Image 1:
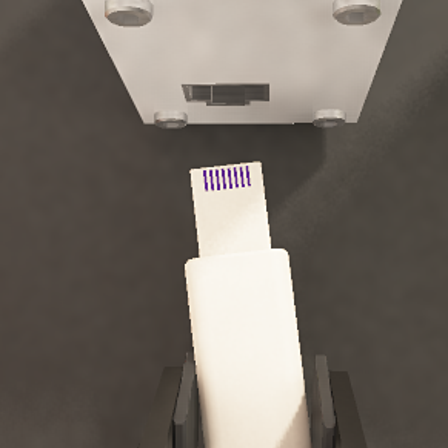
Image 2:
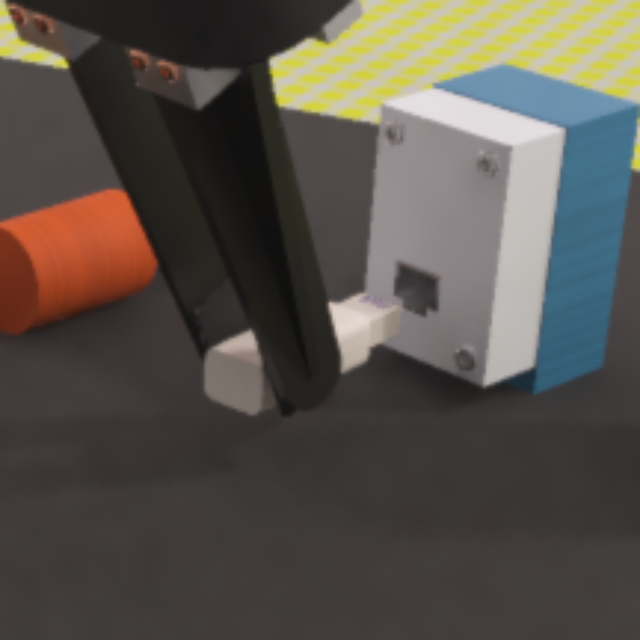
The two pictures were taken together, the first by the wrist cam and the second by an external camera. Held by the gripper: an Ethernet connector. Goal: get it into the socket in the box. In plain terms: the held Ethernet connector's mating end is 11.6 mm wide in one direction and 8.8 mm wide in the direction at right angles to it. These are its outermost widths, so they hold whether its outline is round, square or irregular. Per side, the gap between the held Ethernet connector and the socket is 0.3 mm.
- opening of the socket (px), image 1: (226, 92)
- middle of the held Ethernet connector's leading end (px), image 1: (226, 169)
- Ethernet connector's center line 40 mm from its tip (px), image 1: (253, 408)
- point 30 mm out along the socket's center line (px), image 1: (226, 273)
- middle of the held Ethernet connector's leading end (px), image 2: (380, 313)
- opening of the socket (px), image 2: (417, 285)
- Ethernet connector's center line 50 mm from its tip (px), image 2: (246, 375)
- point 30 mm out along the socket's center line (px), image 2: (328, 317)
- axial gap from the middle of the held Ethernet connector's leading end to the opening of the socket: 12.0 mm
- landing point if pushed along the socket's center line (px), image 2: (414, 300)
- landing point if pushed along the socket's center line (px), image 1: (226, 99)
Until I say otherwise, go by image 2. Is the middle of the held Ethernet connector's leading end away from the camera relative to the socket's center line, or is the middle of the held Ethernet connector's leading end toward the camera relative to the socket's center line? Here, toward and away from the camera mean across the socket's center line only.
away
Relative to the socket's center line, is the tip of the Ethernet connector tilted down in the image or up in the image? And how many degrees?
up, 3°
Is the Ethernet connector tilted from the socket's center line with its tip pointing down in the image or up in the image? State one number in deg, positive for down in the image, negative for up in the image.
-3
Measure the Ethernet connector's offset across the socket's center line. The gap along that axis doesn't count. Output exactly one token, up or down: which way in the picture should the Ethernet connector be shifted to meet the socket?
up
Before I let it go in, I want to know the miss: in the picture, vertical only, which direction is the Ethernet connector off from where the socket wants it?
Down
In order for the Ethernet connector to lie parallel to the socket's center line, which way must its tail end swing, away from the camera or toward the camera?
away
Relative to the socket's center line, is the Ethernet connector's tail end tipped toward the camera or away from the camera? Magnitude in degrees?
toward, 6°
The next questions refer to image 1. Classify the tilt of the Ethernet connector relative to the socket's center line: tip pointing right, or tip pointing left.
left
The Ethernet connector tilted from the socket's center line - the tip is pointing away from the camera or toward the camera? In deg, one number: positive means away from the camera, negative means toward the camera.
0
